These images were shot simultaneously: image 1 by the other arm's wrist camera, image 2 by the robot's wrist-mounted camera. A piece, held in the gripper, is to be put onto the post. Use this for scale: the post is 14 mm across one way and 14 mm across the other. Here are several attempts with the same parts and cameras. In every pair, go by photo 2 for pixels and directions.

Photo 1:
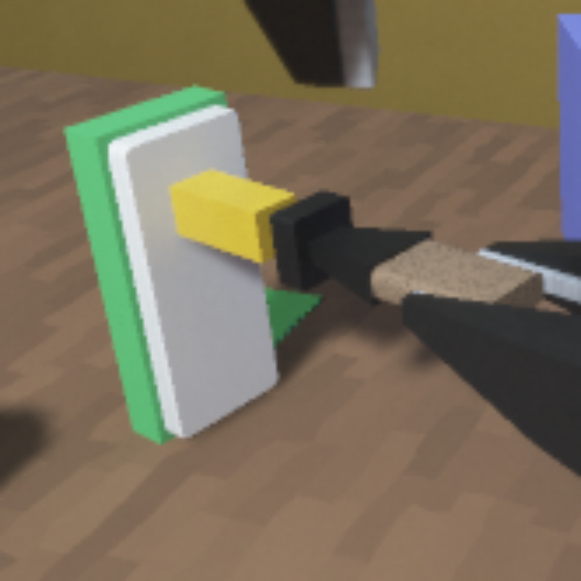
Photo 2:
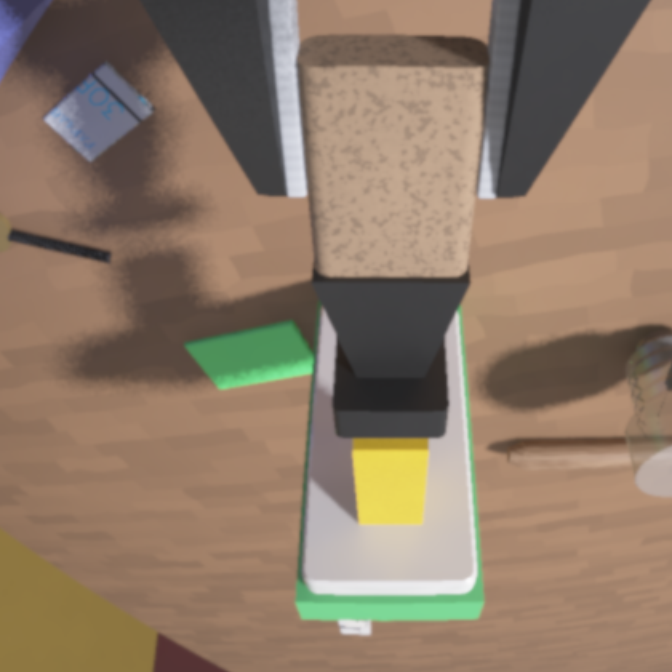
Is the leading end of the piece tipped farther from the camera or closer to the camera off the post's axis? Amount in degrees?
0.0°
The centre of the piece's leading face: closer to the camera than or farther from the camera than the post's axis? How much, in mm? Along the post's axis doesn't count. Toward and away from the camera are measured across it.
0.0 mm
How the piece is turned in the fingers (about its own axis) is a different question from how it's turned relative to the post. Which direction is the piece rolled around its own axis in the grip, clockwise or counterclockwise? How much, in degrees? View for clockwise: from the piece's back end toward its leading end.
0.0°
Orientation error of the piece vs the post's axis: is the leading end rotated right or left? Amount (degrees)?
0.0°
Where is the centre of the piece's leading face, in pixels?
(390, 393)

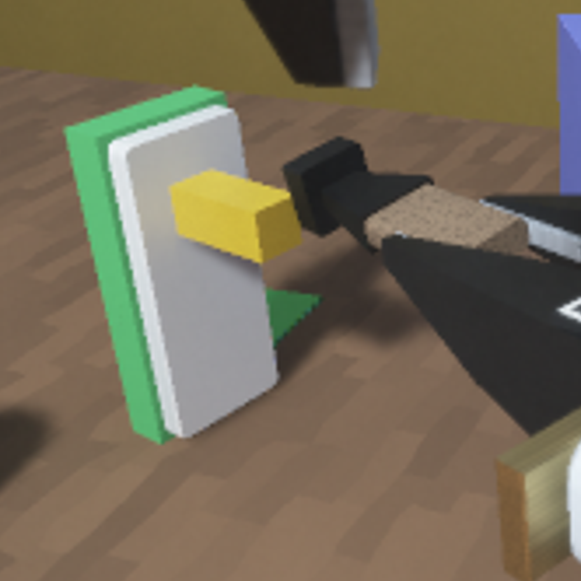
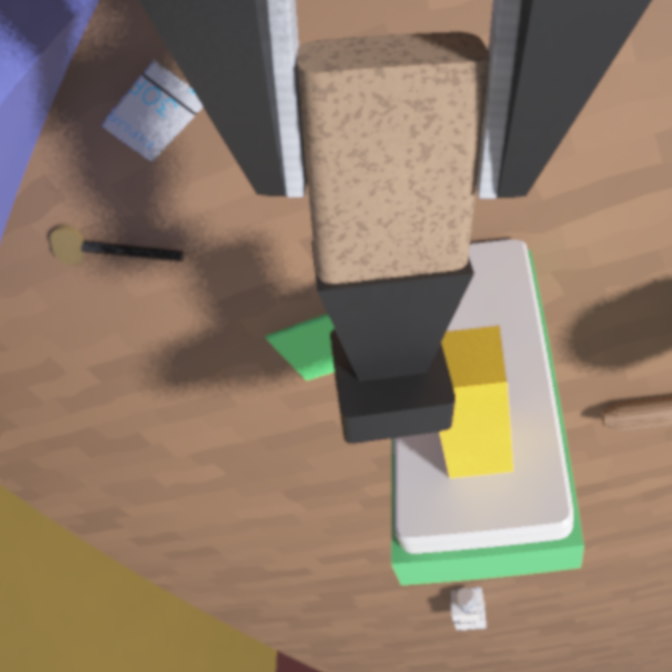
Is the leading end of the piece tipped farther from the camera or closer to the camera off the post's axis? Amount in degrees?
2.7° farther
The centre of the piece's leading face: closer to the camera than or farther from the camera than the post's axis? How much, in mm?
6.4 mm closer
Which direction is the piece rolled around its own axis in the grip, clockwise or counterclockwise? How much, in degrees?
9.4° counterclockwise
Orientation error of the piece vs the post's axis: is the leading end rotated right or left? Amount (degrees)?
9.7° left
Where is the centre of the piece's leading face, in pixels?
(390, 393)

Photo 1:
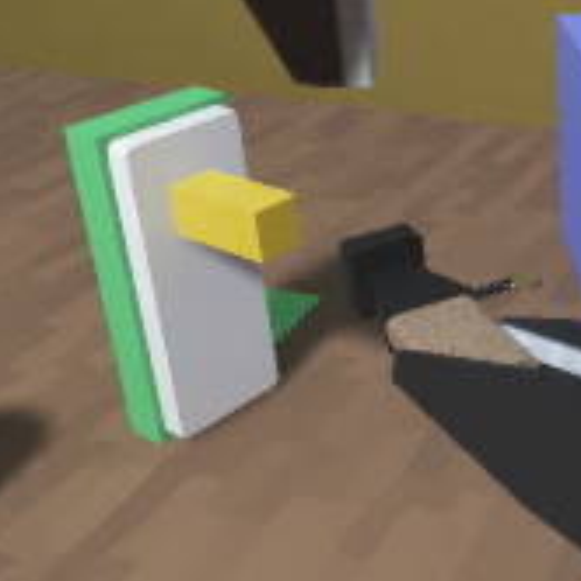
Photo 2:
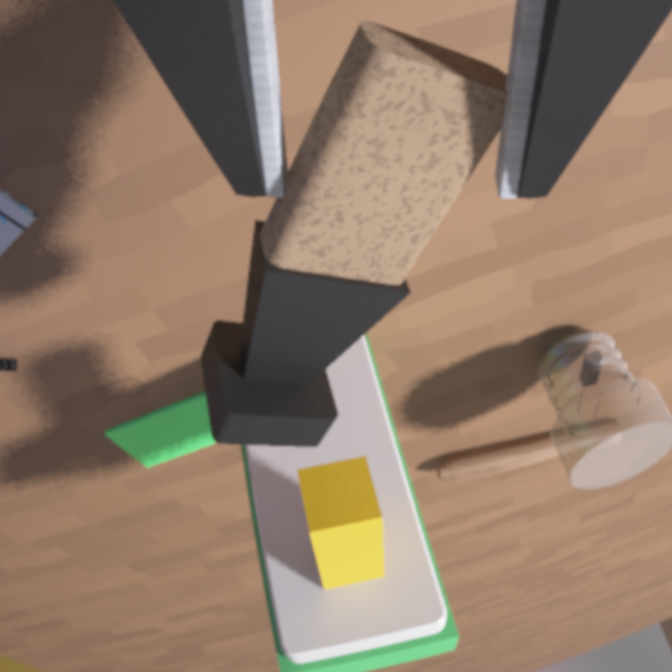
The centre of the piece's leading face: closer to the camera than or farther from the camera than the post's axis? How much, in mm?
8.7 mm farther
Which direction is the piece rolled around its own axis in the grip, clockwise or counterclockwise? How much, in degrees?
17.5° counterclockwise
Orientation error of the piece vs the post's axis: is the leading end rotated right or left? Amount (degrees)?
26.4° left
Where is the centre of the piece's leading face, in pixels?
(258, 399)

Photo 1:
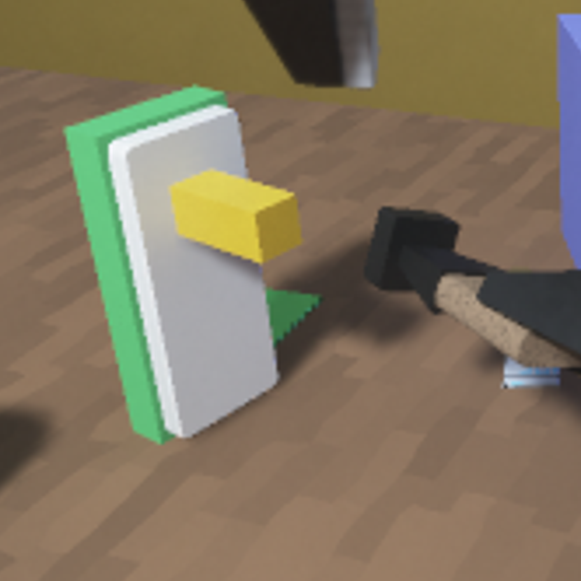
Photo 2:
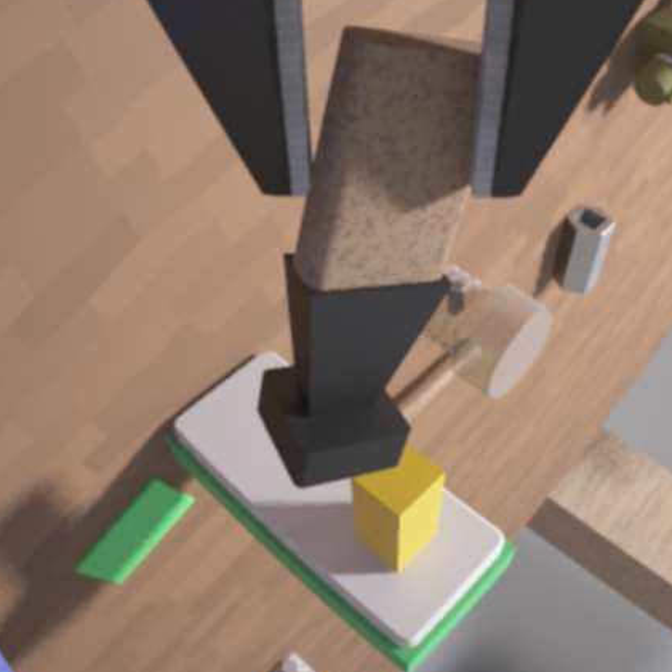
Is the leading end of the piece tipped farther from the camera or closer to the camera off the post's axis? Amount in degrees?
12.9° closer
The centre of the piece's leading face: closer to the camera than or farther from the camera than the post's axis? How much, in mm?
7.8 mm closer
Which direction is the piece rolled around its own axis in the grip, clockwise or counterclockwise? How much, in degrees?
27.9° counterclockwise
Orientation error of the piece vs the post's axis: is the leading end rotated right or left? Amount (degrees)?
13.9° left
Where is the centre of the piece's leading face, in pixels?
(326, 437)

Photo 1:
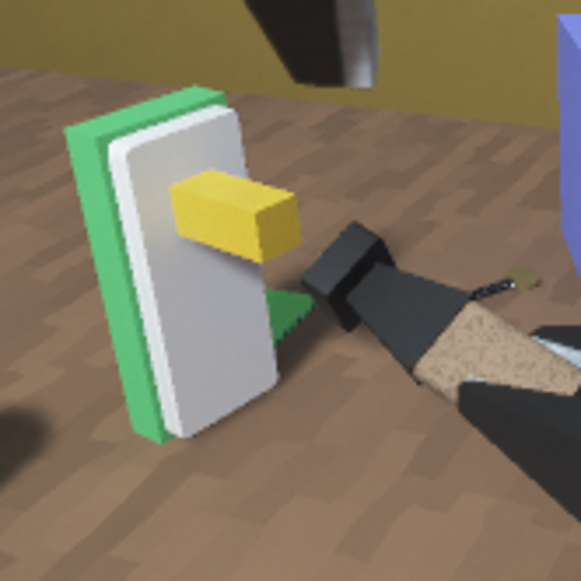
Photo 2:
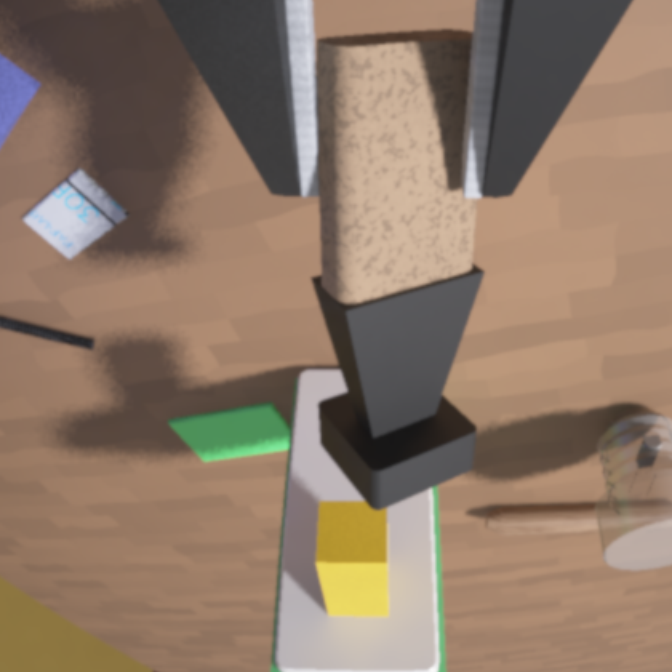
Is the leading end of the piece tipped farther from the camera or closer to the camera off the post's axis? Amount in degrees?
15.6° closer
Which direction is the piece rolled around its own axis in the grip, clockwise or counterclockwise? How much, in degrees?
31.2° counterclockwise
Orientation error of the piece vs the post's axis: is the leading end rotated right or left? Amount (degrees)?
1.5° left
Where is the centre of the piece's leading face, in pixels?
(395, 456)

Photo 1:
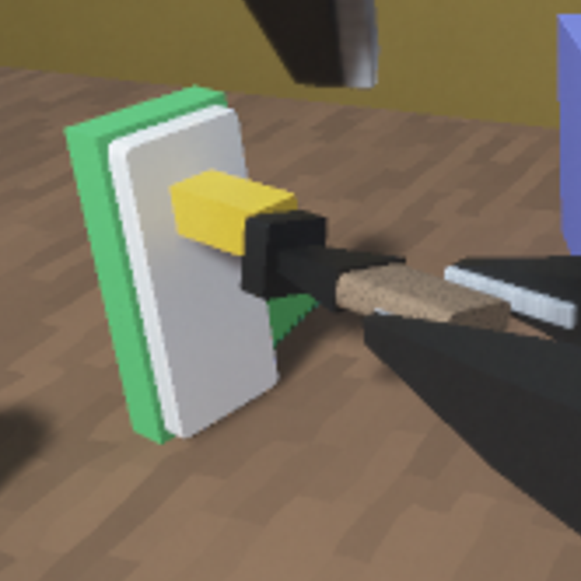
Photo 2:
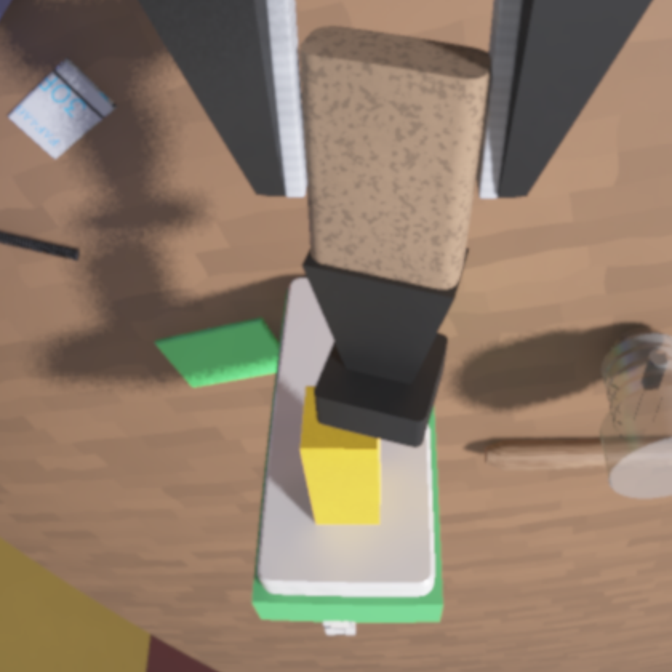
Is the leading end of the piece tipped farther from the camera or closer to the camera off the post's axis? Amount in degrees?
0.2° farther
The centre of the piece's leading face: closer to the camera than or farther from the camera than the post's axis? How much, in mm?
0.6 mm farther
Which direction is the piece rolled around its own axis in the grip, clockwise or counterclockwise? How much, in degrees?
15.2° clockwise
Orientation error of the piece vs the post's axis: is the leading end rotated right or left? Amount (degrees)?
1.6° left
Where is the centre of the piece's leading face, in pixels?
(382, 393)
